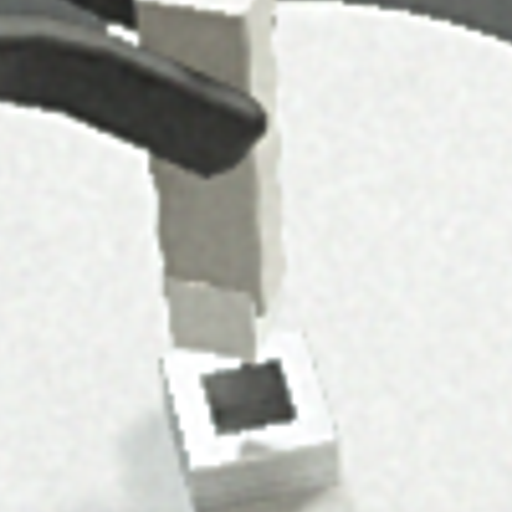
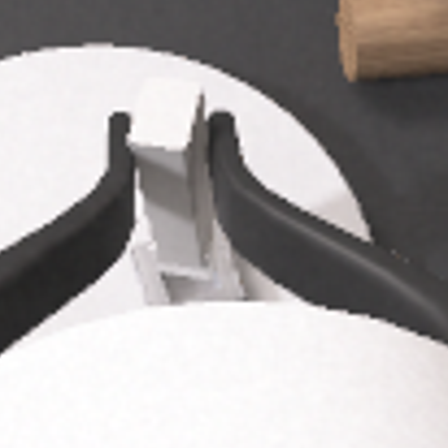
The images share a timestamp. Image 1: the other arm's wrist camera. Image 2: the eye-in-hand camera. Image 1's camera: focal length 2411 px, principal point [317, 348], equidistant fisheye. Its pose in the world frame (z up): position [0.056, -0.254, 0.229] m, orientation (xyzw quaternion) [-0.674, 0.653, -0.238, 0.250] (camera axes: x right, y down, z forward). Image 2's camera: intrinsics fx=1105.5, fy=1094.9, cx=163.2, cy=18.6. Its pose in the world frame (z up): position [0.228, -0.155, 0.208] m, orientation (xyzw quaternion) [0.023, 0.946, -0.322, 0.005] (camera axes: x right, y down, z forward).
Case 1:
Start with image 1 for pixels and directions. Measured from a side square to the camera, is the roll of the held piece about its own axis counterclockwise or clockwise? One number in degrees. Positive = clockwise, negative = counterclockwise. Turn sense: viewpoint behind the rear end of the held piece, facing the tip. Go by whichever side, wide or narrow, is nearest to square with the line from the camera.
21
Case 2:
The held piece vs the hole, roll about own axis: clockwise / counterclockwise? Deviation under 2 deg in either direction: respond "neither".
Clockwise
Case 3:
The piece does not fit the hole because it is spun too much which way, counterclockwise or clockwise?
clockwise
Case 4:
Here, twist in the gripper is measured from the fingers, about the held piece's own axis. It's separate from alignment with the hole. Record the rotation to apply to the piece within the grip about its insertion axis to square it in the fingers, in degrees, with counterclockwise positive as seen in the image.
+15°
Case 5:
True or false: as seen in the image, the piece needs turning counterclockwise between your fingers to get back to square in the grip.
True
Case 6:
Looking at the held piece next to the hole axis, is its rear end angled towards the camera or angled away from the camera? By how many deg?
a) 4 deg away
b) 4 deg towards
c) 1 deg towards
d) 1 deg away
a
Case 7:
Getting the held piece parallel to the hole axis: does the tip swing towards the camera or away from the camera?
Away
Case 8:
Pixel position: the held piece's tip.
[228, 327]
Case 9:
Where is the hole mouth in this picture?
[248, 397]
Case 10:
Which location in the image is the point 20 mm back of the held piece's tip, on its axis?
[218, 188]
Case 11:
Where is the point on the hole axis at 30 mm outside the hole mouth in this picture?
[240, 210]
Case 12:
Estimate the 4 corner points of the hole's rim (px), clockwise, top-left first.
[195, 373], [280, 356], [301, 421], [215, 439]
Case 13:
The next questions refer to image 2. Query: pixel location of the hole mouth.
[187, 271]
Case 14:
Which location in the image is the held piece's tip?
[190, 251]
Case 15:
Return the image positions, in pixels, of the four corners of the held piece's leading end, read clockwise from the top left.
[170, 223], [221, 231], [211, 280], [158, 271]
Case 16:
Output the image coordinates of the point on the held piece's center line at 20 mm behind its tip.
[180, 198]
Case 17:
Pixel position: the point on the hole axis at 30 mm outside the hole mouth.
[186, 191]
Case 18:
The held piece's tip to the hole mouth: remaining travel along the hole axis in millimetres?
12 mm
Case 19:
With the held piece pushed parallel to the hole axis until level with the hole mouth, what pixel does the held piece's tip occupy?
[190, 281]
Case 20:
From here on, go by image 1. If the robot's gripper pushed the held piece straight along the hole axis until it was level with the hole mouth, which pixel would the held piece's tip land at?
[232, 399]
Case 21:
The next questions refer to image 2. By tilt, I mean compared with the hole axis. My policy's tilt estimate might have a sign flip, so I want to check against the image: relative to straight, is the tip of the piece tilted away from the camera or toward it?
The tip is tilted away from the camera.
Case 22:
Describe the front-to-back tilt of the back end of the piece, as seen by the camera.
Leaning toward the camera
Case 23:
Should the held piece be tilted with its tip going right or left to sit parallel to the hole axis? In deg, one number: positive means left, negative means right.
4
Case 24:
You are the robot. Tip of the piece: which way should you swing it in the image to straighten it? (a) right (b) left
b
